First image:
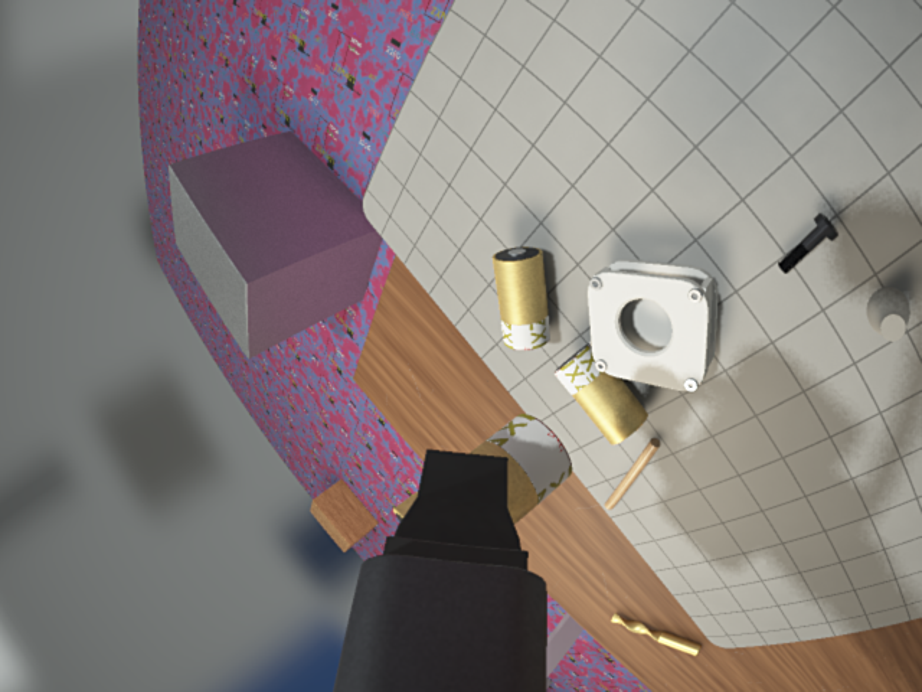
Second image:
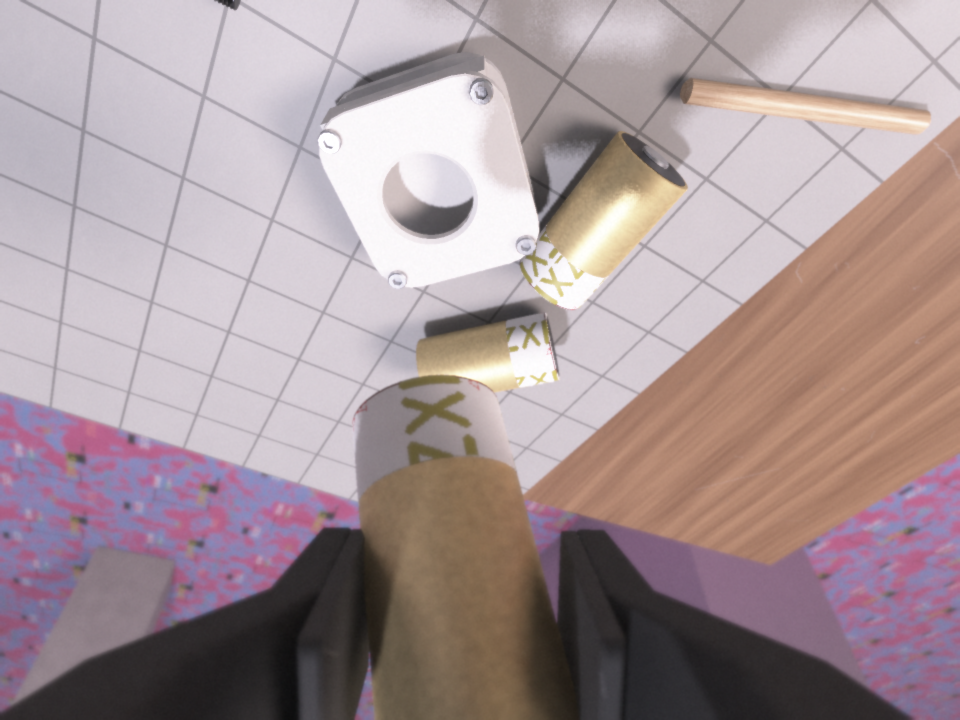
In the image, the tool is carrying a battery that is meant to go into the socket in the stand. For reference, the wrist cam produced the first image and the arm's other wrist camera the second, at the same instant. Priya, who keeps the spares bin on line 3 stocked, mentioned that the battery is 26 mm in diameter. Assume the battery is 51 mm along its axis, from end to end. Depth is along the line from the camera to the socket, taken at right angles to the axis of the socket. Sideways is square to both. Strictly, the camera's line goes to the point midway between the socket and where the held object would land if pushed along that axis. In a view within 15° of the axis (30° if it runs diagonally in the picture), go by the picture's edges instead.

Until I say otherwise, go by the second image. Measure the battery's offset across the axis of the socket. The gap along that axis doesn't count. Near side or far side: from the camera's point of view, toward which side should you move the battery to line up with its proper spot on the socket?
Far side
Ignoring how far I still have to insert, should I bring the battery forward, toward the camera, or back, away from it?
I should bring it back.
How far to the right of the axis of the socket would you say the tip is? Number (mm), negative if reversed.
5.1
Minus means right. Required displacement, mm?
5.1 mm
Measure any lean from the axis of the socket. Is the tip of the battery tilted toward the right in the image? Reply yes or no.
no
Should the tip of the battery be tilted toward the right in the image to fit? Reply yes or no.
yes
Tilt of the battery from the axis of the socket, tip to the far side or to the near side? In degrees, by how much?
near side, 8.5°
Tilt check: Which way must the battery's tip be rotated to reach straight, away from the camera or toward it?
The tip must be rotated 8.5° away from the camera.
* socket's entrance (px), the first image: (643, 327)
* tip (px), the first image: (543, 446)
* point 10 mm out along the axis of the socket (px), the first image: (635, 337)
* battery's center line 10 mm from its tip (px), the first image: (521, 464)
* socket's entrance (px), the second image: (427, 200)
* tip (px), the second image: (426, 416)
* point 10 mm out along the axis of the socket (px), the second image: (425, 217)
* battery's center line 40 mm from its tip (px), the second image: (469, 666)
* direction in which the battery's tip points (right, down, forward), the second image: [-0.20, -0.78, 0.59]
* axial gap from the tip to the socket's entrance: 82.9 mm
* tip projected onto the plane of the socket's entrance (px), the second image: (445, 199)
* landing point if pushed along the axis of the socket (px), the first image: (641, 337)
